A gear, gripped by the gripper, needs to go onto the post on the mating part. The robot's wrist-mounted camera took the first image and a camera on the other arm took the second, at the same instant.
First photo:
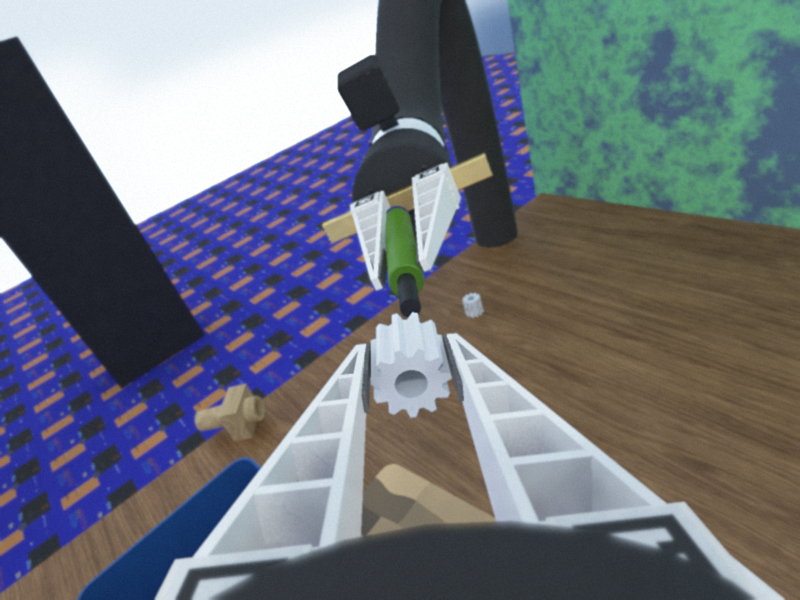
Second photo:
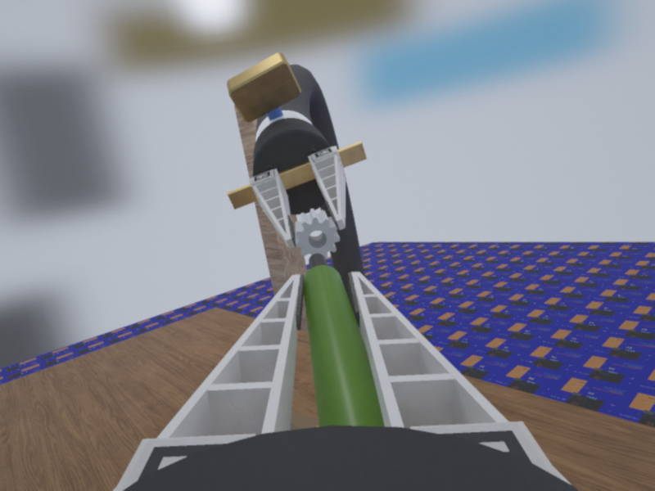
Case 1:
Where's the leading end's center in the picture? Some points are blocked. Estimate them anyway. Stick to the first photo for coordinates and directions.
(406, 344)

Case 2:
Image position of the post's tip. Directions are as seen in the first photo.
(410, 308)

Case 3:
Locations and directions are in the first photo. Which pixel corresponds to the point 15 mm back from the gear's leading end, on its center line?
(409, 370)

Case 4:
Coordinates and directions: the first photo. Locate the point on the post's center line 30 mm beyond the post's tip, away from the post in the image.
(416, 350)

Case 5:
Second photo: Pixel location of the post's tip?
(317, 261)

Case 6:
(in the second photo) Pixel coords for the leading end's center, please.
(317, 239)

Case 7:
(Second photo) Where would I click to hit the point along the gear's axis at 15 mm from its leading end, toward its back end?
(315, 231)

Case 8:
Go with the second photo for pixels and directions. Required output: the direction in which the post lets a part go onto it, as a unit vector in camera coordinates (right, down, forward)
[0.09, 0.29, -0.95]

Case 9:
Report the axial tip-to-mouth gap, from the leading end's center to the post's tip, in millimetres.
27.8

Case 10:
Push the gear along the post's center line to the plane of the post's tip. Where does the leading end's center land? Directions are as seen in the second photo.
(322, 256)

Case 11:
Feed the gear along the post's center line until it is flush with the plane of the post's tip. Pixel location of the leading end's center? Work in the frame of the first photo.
(402, 306)

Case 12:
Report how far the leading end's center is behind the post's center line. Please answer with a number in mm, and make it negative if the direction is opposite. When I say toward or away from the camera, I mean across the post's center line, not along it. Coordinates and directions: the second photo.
-1.6

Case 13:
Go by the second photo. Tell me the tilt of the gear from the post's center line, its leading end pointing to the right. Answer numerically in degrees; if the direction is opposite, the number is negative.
0

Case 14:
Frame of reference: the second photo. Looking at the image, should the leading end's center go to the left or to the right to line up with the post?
left

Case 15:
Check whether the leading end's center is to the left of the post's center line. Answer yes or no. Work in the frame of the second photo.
no

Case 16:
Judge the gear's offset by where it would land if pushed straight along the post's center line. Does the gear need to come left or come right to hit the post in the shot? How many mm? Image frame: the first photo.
Right, 2.9 mm

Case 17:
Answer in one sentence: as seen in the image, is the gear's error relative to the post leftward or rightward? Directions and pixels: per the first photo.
Its error is leftward.
